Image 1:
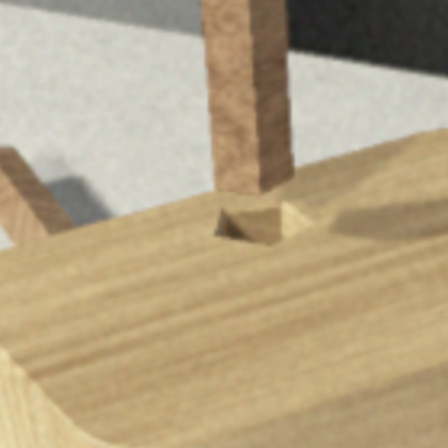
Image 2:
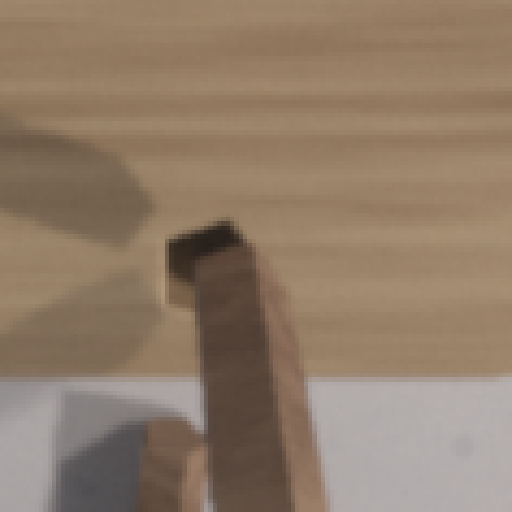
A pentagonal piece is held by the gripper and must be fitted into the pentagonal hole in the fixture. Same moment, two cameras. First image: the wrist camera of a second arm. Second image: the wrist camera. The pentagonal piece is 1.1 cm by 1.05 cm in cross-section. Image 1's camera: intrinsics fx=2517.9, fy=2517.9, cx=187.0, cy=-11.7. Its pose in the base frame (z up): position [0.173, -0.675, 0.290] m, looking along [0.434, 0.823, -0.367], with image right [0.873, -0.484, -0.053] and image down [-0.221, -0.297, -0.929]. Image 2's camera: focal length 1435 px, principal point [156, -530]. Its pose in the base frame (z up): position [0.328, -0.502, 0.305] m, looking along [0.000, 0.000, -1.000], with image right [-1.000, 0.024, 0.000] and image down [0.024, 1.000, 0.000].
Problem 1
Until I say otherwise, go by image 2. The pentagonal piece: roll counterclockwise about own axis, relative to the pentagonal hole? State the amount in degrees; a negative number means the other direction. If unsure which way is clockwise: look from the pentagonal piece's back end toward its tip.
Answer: 0

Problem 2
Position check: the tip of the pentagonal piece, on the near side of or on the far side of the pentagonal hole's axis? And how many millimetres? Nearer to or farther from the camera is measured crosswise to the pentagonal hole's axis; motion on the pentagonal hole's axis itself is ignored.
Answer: Near side, 3.0 mm

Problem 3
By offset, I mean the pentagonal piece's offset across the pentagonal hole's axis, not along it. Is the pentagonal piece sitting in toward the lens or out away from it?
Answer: in

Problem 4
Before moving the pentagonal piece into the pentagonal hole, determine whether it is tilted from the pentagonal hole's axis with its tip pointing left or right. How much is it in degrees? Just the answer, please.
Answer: Left, 1°

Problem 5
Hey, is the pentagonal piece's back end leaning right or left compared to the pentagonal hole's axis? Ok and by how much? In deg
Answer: Right, 1°

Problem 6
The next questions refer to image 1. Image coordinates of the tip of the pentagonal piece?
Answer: [252, 179]

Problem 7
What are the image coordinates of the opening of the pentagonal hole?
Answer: [260, 222]

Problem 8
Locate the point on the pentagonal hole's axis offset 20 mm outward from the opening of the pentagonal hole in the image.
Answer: [254, 89]

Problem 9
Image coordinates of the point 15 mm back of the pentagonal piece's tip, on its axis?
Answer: [245, 77]

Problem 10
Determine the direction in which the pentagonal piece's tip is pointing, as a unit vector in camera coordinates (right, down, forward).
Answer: [0.07, 0.92, 0.37]

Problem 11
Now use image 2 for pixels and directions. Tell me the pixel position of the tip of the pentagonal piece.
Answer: [237, 288]

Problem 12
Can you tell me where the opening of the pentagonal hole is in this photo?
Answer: [209, 274]

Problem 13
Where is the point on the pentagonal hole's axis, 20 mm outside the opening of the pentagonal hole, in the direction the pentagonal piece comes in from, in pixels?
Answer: [217, 380]

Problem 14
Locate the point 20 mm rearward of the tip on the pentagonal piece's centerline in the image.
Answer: [251, 402]

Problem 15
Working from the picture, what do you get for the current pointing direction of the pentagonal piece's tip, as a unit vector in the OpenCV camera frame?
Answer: [-0.02, 0.00, 1.00]

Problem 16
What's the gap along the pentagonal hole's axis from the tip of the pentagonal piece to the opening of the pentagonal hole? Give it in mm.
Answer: 8.6 mm

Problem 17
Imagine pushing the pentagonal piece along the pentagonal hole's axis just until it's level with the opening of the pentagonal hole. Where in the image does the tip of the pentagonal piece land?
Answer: [232, 247]

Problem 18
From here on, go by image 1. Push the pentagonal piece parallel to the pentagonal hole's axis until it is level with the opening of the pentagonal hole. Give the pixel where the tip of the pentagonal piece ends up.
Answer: [254, 236]

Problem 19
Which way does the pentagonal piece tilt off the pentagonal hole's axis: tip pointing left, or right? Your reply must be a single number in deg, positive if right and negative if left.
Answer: 1
